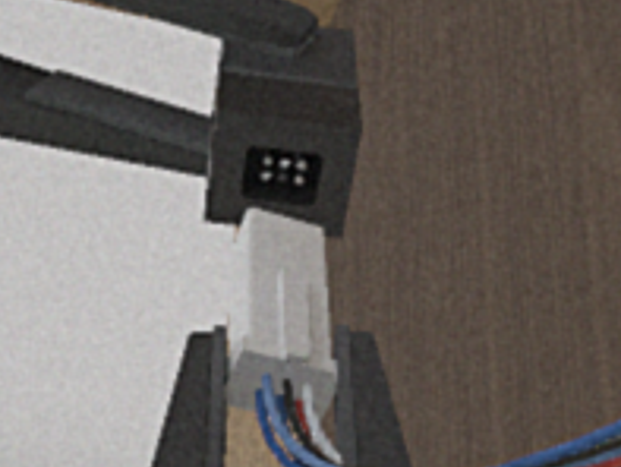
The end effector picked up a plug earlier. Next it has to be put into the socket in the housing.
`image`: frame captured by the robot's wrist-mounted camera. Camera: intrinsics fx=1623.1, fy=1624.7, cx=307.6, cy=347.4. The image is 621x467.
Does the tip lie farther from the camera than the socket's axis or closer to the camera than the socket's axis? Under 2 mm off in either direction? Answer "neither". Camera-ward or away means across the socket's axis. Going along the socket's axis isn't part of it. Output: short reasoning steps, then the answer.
Tip at (276, 240), socket at (281, 176)
Gap along the axis ≈ 22.3 mm
Pushed straight in, it lands at (277, 142)
Its miss has a component of 33.6 px closer to the camera
Scale that way ≈ 7.57 px/mm
Offset = 33.6 / 7.57 = 4.4 mm
So: closer

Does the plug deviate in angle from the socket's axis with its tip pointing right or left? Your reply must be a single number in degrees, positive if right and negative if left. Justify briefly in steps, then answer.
Tip at (276, 240)
20 mm back along its center line: (279, 360)
If it were straight, that would be at (276, 347)
The difference has a component of 3.2 px right
At about 10.46 px/mm, that's 3.2 / 10.46 = 0.3 mm
Its rear end leans asin(0.3 / 20) = 1° that way, so its tip points left
So: -1

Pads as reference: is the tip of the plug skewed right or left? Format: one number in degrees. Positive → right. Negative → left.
-1

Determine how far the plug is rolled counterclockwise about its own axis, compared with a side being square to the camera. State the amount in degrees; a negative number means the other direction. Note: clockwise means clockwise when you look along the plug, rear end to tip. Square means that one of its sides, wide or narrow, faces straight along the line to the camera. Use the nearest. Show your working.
Across its tip, its midline runs from (239, 229) to (314, 251)
Square to the camera, that would run from (236, 241) to (316, 239)
So it's rolled about 21° clockwise
So: -21

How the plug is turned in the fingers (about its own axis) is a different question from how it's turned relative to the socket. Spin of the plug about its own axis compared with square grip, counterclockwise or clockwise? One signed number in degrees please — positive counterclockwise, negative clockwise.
-20

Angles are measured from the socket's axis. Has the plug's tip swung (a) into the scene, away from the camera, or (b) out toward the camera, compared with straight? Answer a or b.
b

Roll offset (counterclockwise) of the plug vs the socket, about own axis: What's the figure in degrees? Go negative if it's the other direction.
-12

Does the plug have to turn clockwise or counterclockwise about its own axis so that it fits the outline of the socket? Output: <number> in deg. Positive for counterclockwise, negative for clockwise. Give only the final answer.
12
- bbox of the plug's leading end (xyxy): [229, 205, 325, 274]
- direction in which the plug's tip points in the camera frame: [-0.03, -0.63, 0.78]
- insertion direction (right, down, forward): [-0.01, -0.57, 0.82]
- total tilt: 5°
